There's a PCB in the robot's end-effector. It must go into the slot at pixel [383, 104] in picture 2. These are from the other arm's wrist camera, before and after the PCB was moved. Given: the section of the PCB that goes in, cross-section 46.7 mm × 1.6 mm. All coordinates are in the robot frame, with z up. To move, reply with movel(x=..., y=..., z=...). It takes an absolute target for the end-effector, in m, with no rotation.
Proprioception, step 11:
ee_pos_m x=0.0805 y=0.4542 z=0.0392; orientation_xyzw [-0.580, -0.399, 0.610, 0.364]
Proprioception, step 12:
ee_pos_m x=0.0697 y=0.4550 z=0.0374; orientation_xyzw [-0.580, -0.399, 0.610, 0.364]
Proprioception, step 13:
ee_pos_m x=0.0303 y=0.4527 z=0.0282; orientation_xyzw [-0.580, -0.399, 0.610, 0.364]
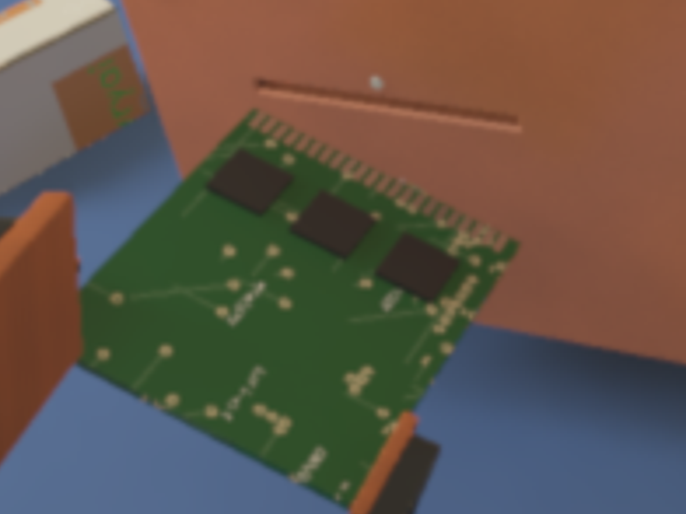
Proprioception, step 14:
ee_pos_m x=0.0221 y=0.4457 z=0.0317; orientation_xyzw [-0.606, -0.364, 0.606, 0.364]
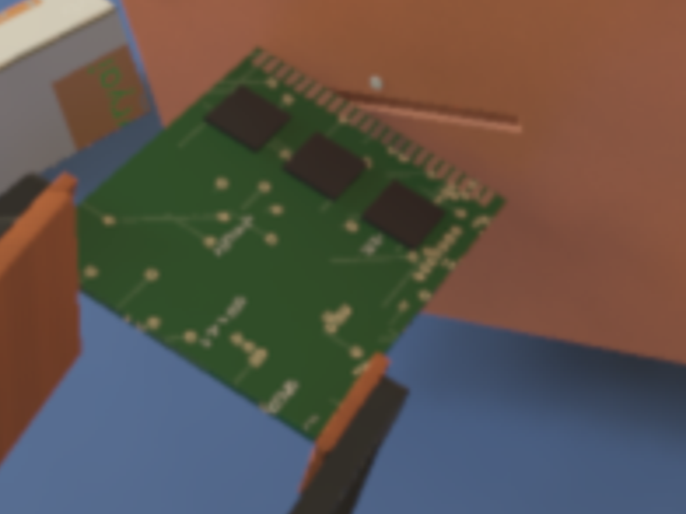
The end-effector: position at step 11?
x=0.0805 y=0.4542 z=0.0392
